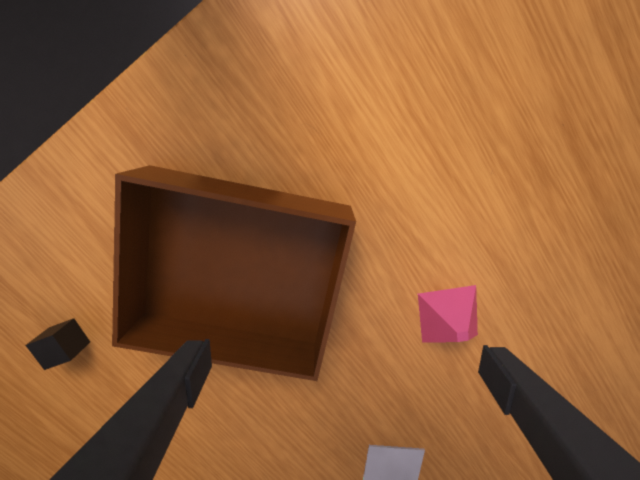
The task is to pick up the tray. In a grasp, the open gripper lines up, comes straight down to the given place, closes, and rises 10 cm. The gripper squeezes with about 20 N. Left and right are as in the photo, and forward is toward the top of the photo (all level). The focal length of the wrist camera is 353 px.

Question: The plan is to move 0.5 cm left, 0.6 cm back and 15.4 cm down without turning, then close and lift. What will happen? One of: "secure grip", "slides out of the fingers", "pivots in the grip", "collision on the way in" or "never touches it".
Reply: secure grip

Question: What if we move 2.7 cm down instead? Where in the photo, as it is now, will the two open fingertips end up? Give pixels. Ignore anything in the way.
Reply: (229, 315) and (454, 319)

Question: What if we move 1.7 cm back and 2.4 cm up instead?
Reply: (194, 442) and (504, 448)
